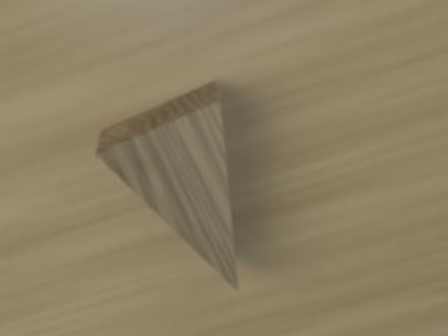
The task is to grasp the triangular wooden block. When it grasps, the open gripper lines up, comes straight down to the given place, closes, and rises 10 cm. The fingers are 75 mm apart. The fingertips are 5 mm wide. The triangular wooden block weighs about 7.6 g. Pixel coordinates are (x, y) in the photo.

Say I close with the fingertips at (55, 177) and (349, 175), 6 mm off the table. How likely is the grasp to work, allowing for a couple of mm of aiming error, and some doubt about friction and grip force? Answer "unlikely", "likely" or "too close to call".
likely
